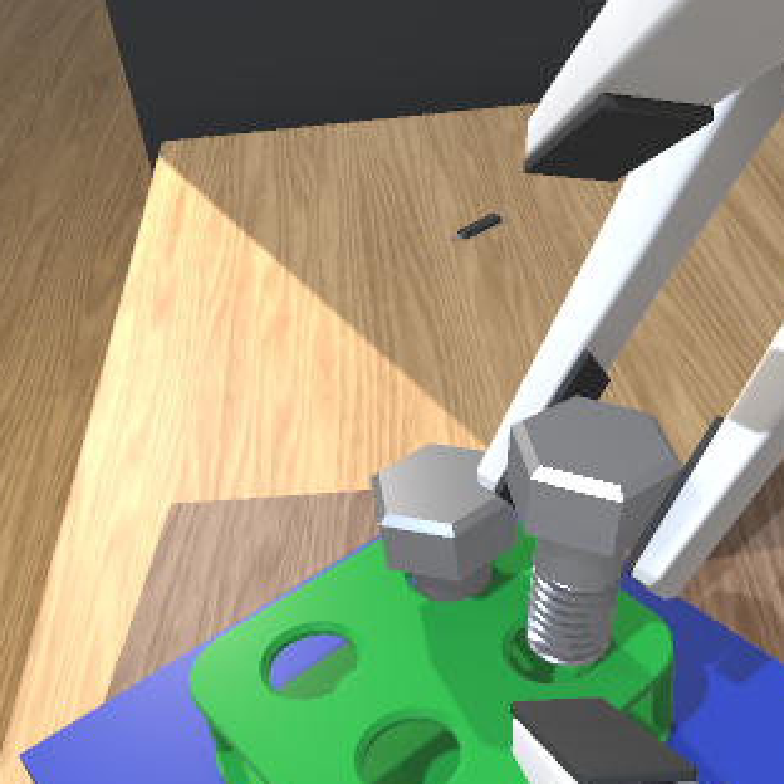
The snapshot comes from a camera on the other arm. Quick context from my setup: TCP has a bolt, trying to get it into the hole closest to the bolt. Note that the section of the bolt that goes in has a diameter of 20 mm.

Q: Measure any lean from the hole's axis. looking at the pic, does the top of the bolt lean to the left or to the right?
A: right

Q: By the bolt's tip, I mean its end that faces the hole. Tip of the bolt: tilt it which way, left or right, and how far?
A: 8° to the right

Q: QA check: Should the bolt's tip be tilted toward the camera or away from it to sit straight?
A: The tip should be tilted 2° away from the camera.

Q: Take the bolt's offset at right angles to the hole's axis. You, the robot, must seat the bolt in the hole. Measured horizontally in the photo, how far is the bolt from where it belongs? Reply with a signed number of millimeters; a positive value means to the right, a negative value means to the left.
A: +3.1 mm

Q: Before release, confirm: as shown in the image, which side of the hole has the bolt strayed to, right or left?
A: Right

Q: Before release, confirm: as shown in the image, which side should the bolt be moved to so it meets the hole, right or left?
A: Left
